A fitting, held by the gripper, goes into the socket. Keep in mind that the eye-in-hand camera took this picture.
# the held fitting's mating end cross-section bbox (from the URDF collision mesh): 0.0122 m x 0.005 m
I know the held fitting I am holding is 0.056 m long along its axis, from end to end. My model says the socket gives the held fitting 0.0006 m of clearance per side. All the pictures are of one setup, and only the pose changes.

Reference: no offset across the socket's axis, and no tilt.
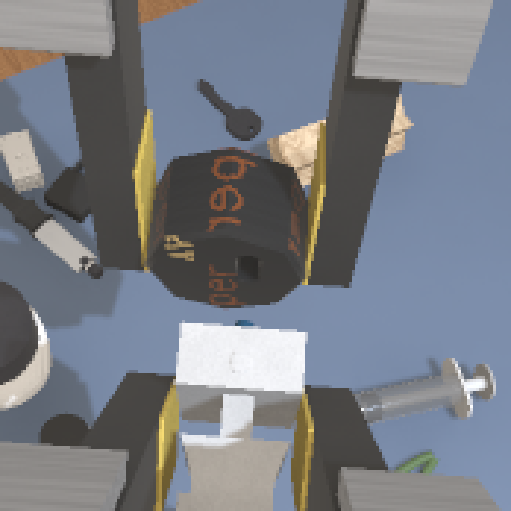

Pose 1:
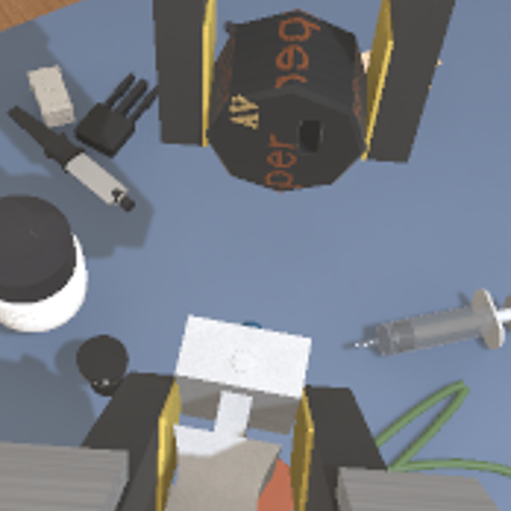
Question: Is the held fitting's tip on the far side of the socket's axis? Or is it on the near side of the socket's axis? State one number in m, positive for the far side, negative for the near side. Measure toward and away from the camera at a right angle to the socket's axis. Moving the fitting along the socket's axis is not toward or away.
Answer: 0.0093
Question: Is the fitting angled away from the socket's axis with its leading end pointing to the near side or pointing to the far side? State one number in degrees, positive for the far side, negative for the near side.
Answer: 1

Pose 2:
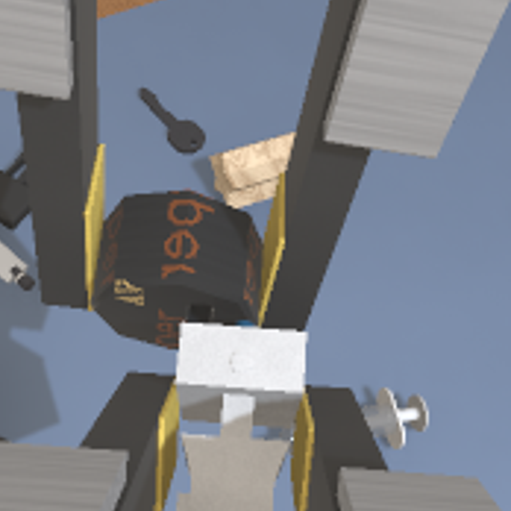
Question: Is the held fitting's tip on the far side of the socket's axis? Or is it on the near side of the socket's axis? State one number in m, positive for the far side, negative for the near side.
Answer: 0.0021
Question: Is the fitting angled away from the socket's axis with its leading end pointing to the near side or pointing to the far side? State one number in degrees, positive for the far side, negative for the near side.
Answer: 0

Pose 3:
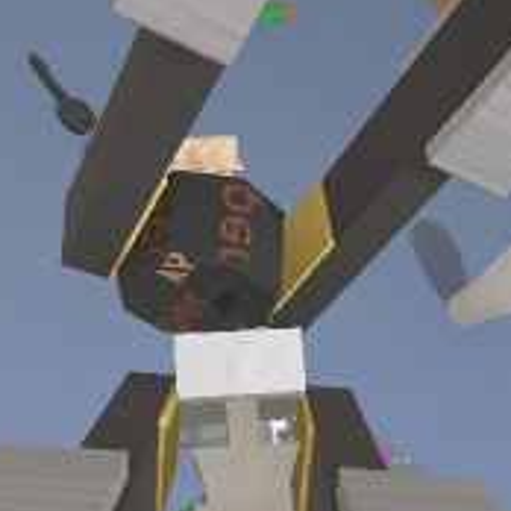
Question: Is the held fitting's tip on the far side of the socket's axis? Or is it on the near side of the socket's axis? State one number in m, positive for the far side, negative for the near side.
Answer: 0.0011
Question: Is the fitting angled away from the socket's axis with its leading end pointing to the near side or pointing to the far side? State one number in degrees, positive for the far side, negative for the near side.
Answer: -7

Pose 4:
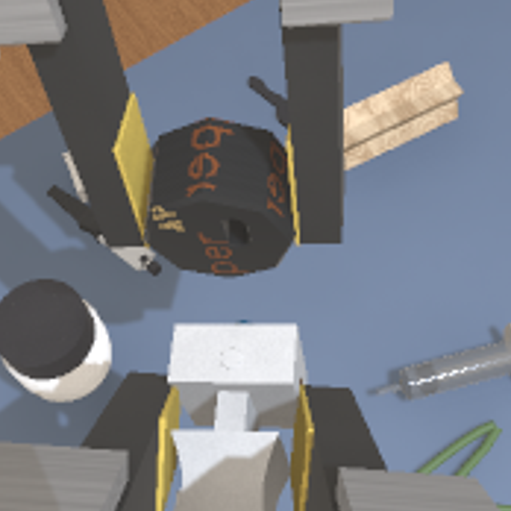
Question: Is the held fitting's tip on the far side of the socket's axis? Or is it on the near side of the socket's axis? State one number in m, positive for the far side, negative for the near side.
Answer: -0.0030
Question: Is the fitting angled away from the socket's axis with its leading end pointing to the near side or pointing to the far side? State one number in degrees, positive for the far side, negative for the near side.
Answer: 3
